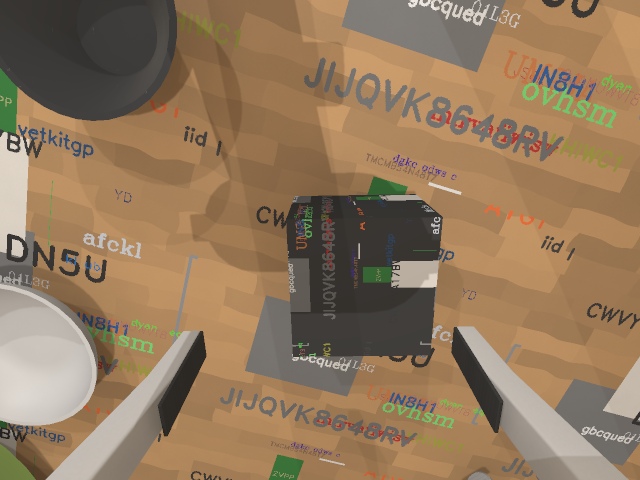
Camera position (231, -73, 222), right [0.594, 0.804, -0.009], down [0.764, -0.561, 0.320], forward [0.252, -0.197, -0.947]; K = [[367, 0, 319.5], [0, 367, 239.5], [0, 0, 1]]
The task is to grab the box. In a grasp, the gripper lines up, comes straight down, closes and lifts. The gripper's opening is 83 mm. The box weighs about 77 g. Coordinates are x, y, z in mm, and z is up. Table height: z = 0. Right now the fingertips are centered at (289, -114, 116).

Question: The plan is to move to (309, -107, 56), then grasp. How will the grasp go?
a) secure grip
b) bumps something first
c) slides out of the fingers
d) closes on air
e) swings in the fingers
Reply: d
